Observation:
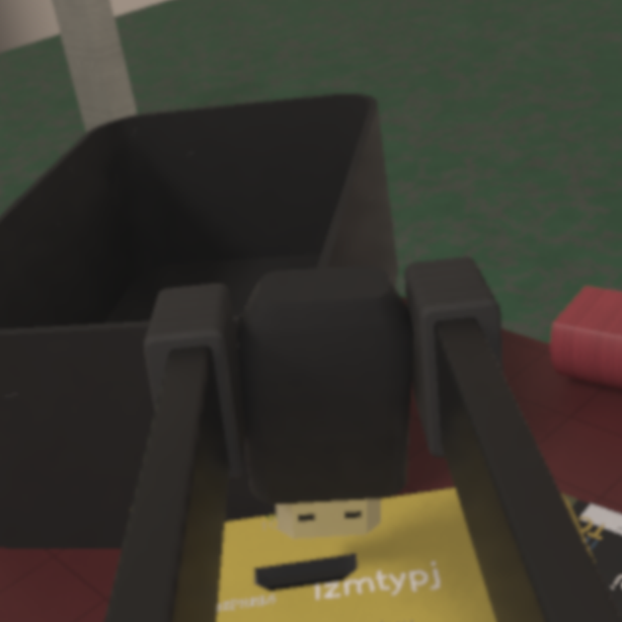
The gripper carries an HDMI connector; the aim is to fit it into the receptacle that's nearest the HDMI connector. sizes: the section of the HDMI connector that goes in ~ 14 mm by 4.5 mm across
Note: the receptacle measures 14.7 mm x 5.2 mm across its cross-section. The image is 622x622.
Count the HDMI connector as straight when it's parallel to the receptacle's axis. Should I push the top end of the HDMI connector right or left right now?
Left
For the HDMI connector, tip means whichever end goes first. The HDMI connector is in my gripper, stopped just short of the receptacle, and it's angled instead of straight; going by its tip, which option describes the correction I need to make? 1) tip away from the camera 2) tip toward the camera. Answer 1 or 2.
2
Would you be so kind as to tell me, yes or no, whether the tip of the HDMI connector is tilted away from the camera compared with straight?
Yes
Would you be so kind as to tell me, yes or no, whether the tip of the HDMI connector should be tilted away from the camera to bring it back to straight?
No
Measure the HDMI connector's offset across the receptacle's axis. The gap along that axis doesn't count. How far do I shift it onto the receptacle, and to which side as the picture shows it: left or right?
4 mm to the left
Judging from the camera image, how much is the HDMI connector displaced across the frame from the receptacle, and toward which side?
4 mm toward the right
